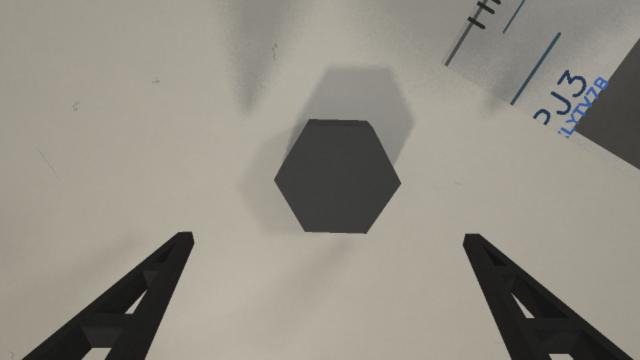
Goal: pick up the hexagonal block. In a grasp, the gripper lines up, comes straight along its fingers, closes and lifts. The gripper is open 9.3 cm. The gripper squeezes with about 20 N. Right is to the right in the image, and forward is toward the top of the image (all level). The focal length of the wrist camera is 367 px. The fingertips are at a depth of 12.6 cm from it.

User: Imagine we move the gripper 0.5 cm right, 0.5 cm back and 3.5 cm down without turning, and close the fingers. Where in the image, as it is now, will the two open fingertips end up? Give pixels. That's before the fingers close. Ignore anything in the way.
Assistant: (234, 215) and (445, 216)

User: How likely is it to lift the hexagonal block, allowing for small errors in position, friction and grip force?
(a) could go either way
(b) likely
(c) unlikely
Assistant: a

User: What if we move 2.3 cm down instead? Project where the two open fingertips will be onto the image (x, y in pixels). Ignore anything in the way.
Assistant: (213, 213) and (443, 214)
